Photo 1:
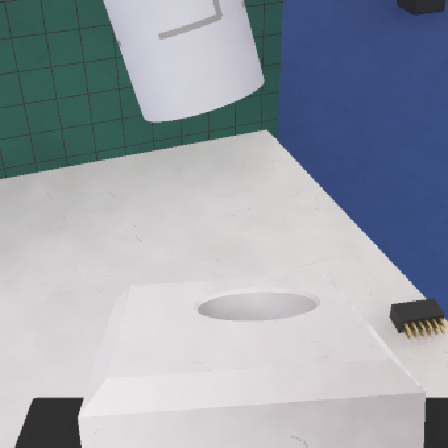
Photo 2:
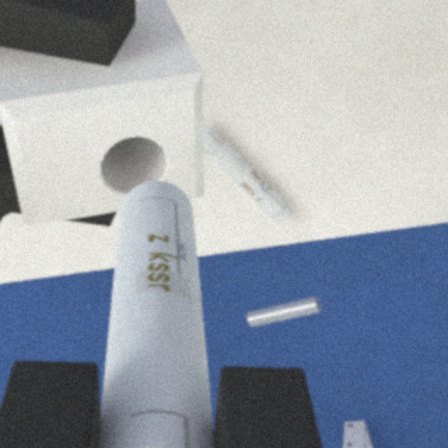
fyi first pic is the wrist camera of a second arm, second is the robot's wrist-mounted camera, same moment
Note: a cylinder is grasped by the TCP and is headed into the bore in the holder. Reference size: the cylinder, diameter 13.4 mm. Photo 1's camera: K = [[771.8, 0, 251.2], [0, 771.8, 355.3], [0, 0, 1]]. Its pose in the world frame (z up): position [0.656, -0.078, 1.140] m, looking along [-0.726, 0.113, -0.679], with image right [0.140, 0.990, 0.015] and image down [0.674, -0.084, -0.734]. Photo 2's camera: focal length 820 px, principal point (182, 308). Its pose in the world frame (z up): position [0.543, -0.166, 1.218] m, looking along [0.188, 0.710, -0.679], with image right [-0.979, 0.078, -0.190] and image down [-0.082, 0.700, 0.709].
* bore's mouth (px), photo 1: (256, 303)
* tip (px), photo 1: (203, 98)
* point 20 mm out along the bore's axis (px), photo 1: (249, 123)
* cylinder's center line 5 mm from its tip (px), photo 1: (189, 50)
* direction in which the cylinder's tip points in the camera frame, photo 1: [0.27, 0.82, 0.50]
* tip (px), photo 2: (156, 214)
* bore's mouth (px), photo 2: (134, 166)
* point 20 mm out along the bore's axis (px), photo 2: (154, 225)
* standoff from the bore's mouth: 22.8 mm
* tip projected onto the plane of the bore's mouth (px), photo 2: (133, 147)
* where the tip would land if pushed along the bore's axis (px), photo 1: (215, 305)

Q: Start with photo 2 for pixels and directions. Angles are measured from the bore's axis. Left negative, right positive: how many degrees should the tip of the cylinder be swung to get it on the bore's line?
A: -8°

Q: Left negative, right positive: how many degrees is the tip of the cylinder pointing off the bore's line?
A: 8°

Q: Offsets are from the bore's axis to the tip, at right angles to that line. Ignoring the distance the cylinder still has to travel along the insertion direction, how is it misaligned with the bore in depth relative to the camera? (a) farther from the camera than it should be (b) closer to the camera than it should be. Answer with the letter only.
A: b

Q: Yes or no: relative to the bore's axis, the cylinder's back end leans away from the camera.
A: no

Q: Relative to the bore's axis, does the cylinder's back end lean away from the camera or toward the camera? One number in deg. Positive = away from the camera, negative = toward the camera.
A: -16
